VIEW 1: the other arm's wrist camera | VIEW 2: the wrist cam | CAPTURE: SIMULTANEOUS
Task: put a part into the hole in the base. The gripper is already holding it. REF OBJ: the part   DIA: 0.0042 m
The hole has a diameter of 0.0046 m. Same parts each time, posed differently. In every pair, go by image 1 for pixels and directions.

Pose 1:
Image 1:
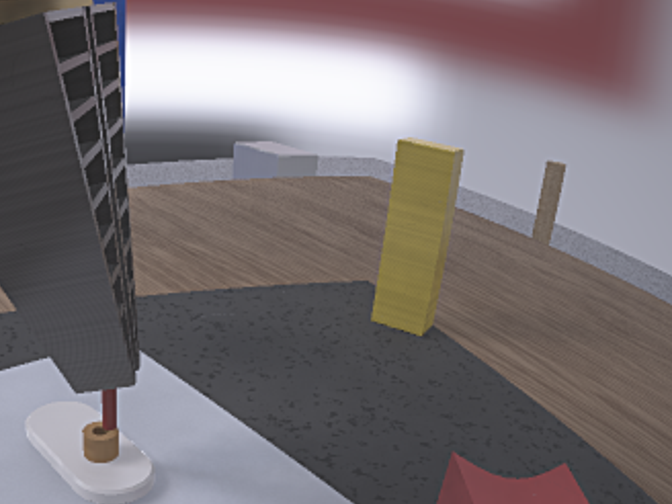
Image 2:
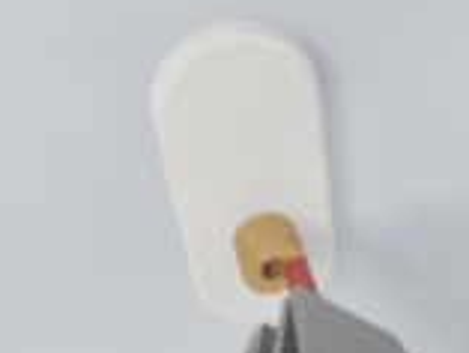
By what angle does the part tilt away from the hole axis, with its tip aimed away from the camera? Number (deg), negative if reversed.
0
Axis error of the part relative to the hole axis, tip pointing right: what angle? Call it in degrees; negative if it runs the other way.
0
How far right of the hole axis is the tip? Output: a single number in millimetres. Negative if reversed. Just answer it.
3
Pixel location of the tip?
[109, 427]

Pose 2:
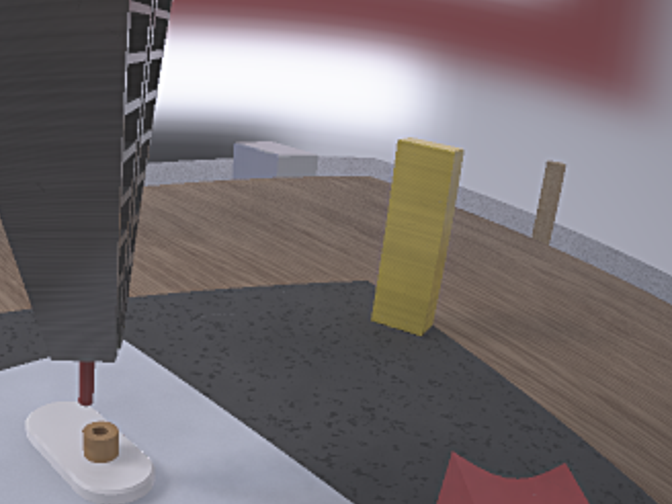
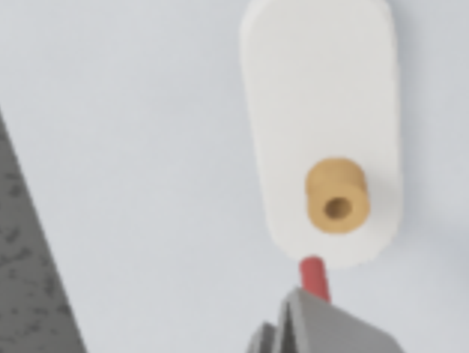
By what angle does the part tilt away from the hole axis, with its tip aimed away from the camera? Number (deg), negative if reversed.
1
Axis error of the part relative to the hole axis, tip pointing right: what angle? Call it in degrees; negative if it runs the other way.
-4
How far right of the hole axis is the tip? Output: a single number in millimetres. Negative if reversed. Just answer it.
-4
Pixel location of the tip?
[85, 402]

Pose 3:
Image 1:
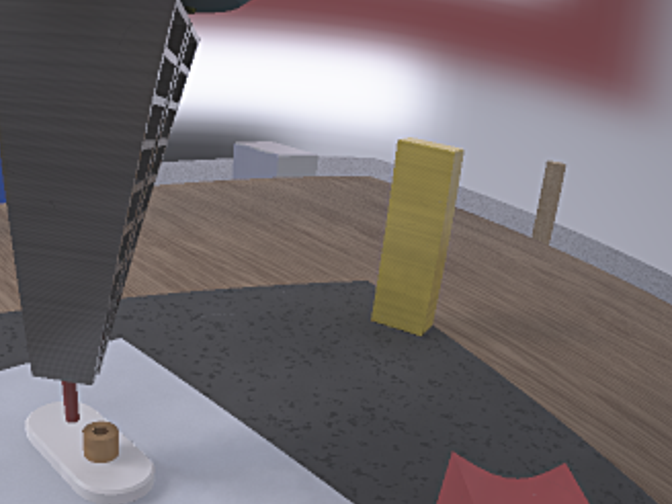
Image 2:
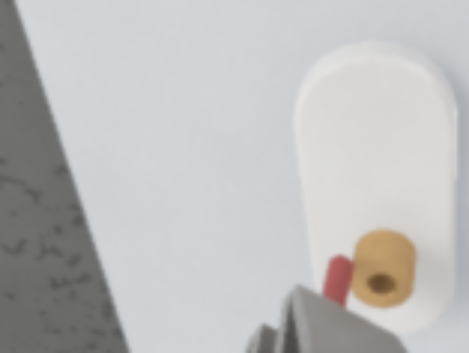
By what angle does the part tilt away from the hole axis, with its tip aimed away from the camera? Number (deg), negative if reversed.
-1
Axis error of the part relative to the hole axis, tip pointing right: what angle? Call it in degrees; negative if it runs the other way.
2
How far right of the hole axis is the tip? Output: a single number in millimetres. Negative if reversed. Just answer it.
-8
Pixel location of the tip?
[72, 420]

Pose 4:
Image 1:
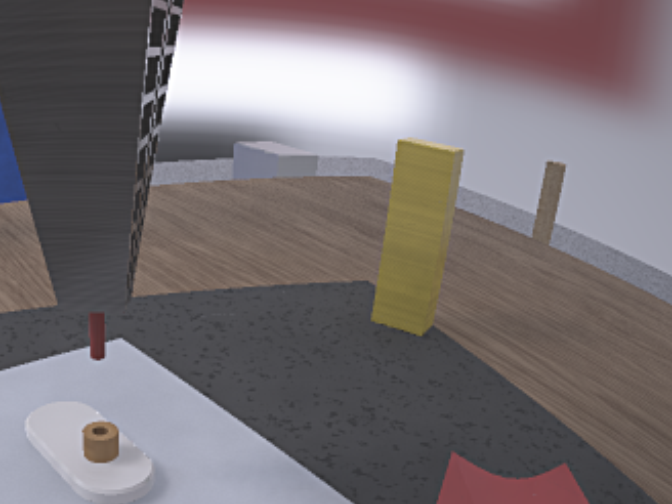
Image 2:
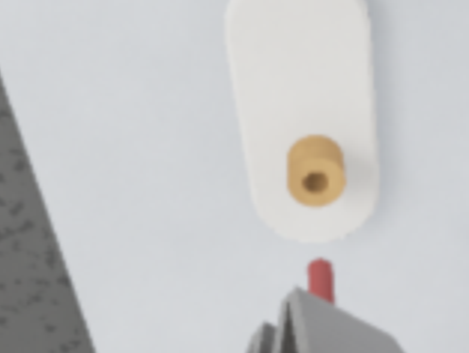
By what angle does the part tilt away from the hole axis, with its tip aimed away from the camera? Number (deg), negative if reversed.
0
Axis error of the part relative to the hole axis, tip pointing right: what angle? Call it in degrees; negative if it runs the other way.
0
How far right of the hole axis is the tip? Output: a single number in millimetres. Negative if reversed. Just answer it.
0
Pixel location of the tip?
[98, 357]

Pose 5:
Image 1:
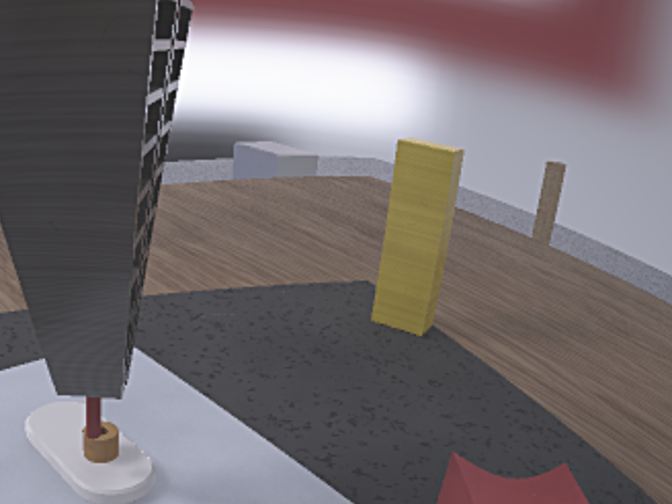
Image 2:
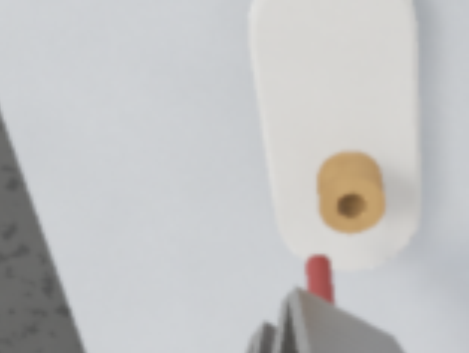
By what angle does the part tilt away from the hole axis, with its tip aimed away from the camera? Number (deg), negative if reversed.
2
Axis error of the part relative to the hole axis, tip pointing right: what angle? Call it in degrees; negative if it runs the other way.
-3
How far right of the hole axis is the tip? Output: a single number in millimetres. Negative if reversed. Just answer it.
-2
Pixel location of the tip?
[93, 435]

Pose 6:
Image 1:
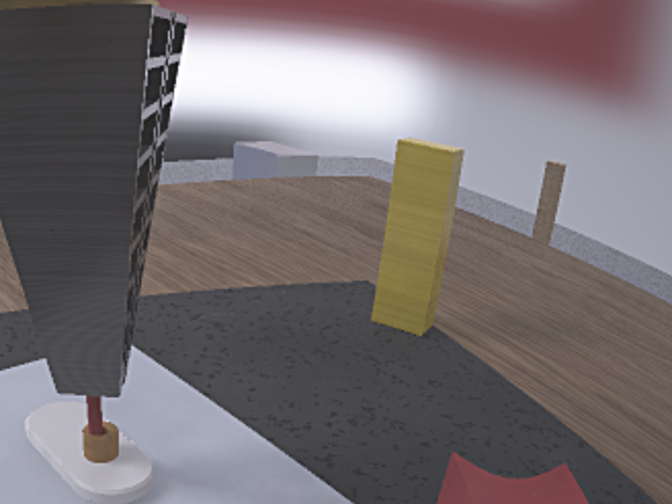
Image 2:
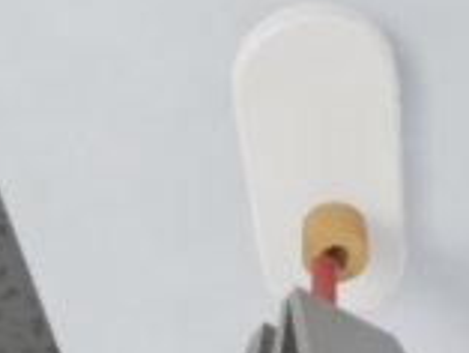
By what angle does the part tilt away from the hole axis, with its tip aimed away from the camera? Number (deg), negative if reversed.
2
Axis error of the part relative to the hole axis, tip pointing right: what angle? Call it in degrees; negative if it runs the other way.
1
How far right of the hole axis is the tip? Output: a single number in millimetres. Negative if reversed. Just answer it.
-1
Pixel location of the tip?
[95, 432]
